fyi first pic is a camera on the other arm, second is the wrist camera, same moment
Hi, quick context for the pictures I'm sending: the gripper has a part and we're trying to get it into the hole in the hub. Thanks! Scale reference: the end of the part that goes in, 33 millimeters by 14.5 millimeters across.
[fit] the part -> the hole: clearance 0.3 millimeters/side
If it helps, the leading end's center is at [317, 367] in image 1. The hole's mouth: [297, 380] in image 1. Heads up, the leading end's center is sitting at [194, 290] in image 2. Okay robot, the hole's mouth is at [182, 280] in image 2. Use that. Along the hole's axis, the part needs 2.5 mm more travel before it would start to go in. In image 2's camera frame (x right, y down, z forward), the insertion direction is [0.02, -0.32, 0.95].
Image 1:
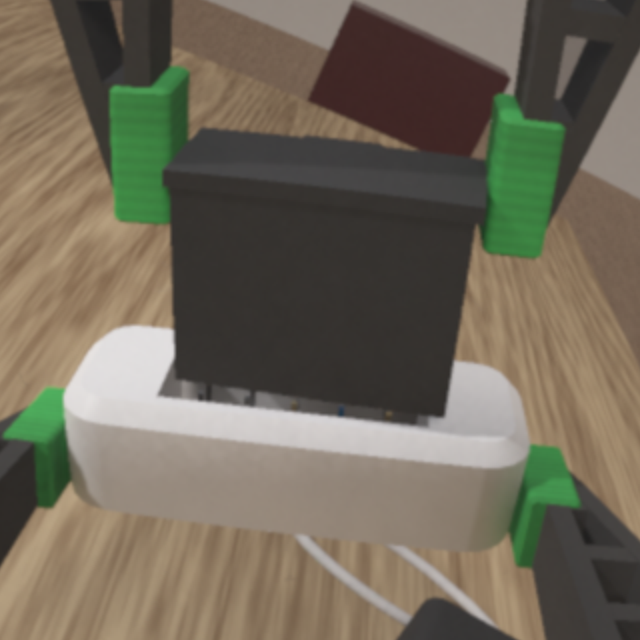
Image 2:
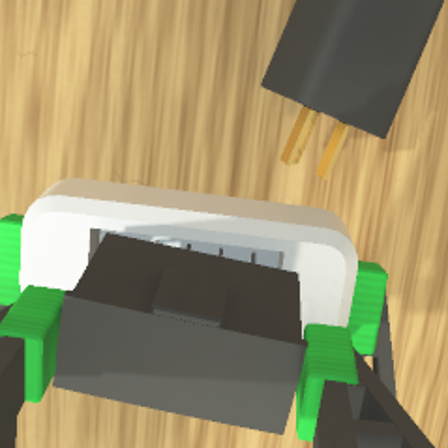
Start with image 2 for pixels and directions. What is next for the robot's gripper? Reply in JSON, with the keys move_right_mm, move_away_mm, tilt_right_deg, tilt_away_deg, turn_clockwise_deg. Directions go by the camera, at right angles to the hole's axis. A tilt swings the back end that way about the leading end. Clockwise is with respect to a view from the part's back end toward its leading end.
{"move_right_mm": -2.5, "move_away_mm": -0.3, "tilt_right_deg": 1, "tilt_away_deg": -3, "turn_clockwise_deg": -5}
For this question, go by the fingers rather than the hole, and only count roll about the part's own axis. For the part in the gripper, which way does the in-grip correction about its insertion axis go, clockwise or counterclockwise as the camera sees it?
counterclockwise
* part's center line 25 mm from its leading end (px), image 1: [330, 182]
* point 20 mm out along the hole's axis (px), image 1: [309, 235]
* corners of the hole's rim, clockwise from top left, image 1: [181, 338], [426, 365], [428, 427], [156, 396]
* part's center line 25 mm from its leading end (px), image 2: [178, 359]
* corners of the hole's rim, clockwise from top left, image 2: [90, 227], [284, 251], [272, 332], [84, 308]
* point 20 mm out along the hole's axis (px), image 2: [171, 325]
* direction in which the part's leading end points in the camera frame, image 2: [0.05, -0.37, 0.93]
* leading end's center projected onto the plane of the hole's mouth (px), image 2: [195, 285]
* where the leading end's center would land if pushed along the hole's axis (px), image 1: [316, 384]
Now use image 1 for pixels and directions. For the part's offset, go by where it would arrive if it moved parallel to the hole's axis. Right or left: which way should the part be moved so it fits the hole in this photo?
left
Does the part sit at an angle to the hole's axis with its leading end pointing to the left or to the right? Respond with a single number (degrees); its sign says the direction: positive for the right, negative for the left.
1
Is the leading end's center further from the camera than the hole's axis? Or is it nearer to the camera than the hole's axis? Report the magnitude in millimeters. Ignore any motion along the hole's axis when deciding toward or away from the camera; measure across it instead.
nearer, 0.7 mm
